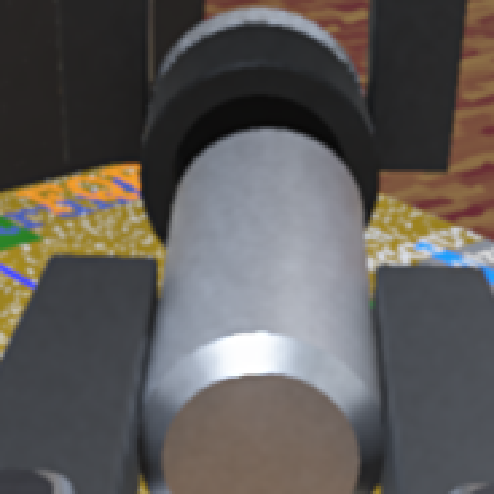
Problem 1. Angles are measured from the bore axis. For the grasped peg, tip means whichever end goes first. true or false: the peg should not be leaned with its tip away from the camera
false
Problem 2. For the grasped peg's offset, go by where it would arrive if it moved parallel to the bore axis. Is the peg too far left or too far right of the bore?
right
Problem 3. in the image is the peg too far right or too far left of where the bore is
too far right
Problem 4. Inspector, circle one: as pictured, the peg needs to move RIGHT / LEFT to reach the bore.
Left
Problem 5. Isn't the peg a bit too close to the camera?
Yes
